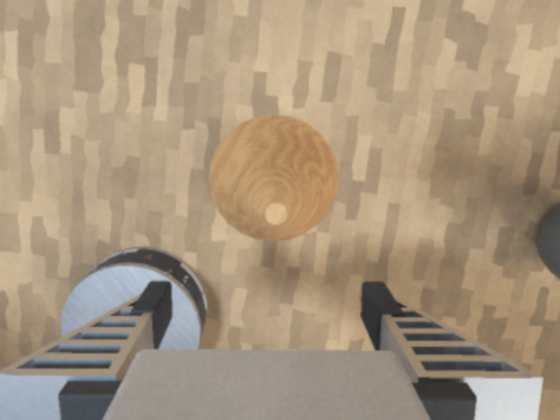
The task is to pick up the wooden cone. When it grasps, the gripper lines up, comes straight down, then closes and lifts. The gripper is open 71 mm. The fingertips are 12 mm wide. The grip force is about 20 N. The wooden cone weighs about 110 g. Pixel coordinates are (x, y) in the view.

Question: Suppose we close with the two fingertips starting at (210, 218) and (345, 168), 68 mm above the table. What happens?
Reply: It's held firmly, and lifts cleanly.
